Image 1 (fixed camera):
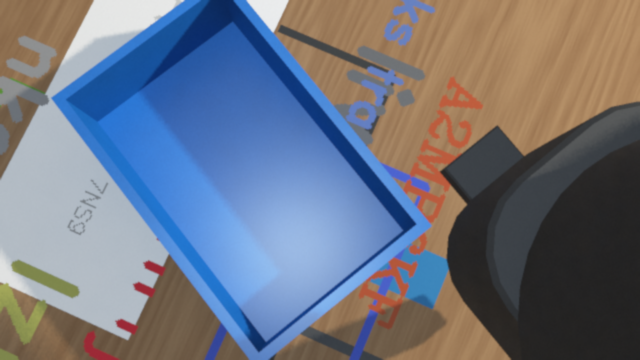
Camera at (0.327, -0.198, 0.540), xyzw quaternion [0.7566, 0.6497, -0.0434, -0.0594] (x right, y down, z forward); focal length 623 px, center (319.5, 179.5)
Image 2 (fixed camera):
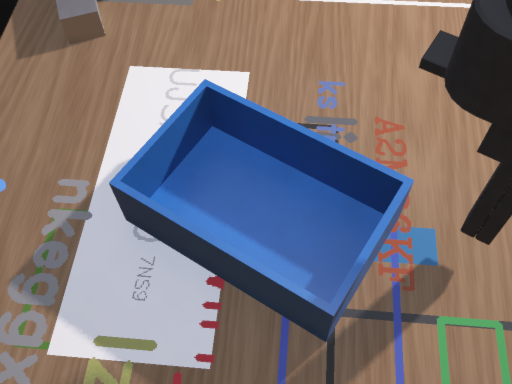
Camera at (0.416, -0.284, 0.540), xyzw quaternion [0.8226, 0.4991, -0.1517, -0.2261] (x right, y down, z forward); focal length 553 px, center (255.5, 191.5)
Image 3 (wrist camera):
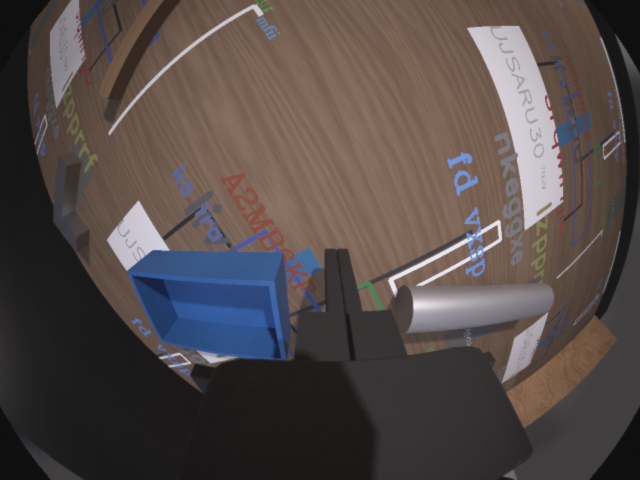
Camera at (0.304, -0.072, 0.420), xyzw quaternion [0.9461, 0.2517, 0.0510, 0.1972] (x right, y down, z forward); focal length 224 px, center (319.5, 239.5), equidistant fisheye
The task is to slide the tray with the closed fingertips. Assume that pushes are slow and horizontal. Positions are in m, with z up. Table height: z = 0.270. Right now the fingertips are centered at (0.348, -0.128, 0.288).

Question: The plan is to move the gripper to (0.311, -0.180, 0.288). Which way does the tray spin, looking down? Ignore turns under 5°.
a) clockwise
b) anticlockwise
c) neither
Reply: c
